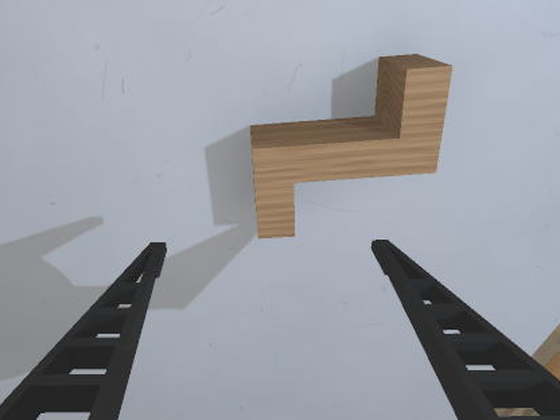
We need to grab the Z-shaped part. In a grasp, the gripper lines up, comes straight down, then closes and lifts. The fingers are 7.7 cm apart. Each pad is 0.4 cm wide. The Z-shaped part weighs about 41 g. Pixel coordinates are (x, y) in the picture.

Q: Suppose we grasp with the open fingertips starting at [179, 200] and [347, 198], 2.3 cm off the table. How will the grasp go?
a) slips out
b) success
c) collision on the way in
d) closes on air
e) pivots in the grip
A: b
